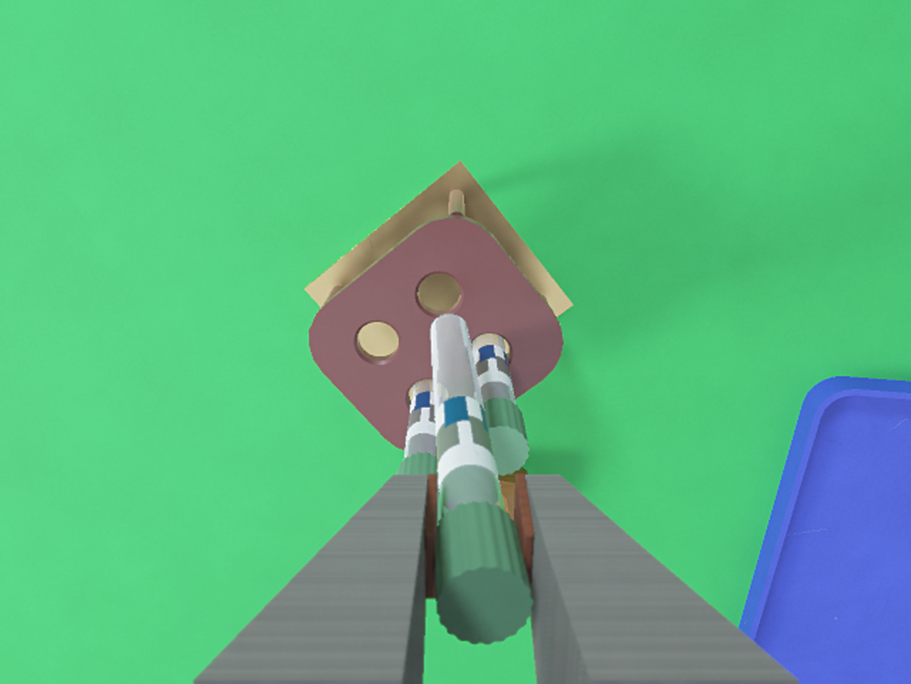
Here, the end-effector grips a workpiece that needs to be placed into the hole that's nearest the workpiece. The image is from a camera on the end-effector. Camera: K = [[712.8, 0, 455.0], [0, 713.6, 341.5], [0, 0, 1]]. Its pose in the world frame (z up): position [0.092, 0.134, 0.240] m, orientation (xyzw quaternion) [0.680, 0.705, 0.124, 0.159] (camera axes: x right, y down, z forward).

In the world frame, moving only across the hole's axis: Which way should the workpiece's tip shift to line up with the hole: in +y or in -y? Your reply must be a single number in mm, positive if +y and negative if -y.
-3.1
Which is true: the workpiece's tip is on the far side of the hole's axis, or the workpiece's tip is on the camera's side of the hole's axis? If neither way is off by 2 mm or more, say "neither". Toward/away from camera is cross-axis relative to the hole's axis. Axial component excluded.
far side
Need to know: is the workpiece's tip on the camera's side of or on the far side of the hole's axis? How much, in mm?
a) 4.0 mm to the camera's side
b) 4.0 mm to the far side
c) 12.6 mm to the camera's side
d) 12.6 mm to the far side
b
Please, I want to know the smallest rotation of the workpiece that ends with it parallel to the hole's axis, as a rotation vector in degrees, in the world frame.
[3, 0, 0]
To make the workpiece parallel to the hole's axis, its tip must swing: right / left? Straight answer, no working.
right
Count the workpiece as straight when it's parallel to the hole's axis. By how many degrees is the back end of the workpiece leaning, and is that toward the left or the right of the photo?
3°, toward the right.
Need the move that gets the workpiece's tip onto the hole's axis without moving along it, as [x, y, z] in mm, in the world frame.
[-4.1, -3.1, 0.0]
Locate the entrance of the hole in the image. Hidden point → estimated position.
x=439, y=294
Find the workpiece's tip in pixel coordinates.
x=449, y=330
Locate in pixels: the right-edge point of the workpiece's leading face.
x=465, y=331
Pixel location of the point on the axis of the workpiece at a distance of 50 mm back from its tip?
x=460, y=415
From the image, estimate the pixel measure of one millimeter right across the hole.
3.5
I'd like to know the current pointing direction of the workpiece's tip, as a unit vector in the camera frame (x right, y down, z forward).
[-0.05, -0.35, 0.93]
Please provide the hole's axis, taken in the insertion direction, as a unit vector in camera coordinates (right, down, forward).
[0.00, -0.35, 0.94]
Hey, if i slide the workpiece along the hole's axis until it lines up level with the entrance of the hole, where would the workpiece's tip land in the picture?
x=449, y=308
